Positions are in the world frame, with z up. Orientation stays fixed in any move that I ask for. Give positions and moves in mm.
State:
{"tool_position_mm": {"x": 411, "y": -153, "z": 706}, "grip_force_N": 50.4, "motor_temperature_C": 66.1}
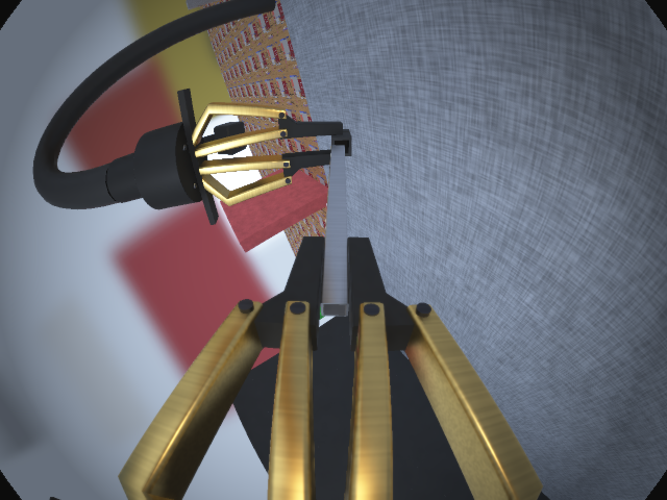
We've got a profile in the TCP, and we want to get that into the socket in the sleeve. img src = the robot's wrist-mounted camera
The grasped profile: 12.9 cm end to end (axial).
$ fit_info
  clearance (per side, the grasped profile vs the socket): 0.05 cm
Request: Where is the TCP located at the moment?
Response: {"x": 411, "y": -153, "z": 706}
